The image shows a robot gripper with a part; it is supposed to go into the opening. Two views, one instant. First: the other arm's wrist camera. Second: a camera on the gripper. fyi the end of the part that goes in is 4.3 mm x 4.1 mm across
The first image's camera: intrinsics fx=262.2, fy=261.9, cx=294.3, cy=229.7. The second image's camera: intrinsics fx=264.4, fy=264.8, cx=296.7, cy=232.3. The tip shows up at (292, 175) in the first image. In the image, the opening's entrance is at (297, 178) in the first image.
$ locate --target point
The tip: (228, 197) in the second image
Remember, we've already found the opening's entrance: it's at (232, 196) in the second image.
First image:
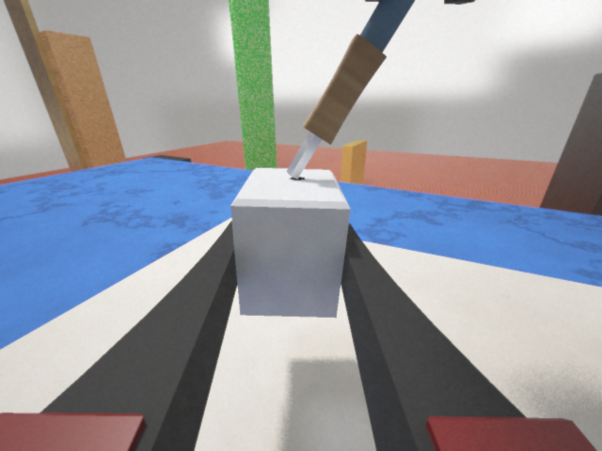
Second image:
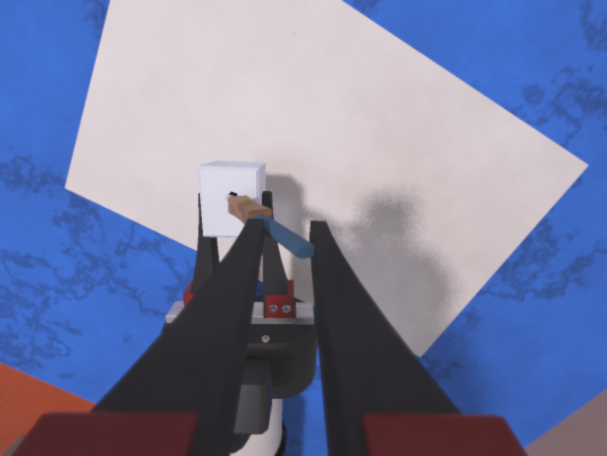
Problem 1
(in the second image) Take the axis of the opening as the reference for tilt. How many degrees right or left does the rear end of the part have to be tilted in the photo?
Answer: 29.2° left.
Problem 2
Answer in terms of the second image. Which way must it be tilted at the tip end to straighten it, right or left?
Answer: right
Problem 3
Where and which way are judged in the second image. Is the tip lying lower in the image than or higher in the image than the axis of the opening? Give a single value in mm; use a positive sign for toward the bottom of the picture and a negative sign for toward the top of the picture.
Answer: 0.4
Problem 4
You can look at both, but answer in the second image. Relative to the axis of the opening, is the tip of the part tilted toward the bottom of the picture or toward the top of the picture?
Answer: Up
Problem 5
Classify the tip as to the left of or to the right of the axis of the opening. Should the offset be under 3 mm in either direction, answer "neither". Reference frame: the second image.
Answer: neither
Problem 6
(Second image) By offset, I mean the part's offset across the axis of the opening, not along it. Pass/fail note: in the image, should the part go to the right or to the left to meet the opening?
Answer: To the right
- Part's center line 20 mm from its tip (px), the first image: (329, 114)
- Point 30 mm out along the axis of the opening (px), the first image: (301, 65)
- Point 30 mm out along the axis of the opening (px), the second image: (216, 212)
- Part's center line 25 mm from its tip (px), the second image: (247, 210)
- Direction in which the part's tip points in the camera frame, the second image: [-0.51, -0.31, 0.80]
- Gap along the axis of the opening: 1.0 mm
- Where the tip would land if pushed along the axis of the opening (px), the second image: (229, 197)
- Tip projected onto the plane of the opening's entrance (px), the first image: (292, 178)
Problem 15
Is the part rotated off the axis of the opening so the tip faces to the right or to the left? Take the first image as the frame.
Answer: Left
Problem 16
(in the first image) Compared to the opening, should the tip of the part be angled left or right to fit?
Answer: Right.
